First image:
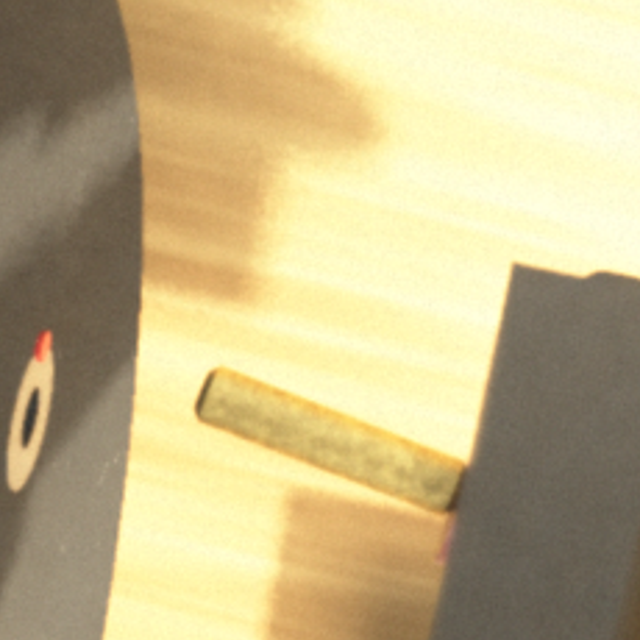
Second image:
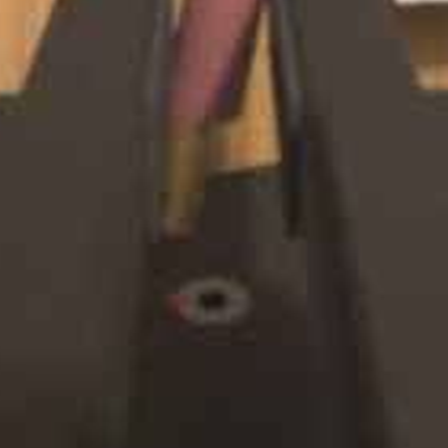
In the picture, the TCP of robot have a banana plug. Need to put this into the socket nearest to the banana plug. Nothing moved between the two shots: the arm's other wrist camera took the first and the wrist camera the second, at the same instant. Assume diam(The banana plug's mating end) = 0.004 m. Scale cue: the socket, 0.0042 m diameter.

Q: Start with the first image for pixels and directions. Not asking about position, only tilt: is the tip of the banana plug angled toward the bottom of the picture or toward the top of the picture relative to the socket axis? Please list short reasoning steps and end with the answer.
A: Tip at (201, 390)
10 mm back along its center line: (346, 447)
If it were straight, that would be at (354, 421)
The difference has a component of 26.9 px toward the bottom of the picture
At about 15.32 px/mm, that's 26.9 / 15.32 = 1.8 mm
Its back end leans asin(1.8 / 10) = 10° that way, so its tip points toward the top of the picture
Final answer: up

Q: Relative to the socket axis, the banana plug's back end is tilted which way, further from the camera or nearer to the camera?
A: further

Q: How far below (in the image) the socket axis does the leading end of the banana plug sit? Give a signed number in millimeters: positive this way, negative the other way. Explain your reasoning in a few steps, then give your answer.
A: Tip at (201, 390), socket at (29, 417)
Gap along the axis ≈ 10.5 mm
Pushed straight in, it lands at (38, 357)
Its miss has a component of 61.0 px toward the top of the picture
Scale that way ≈ 15.51 px/mm
Offset = 61.0 / 15.51 = 3.9 mm
Final answer: -3.9
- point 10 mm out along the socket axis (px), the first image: (183, 448)
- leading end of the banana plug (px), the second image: (179, 230)
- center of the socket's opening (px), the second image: (212, 300)
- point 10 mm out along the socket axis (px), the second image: (211, 234)
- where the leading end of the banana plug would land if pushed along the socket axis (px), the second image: (181, 300)
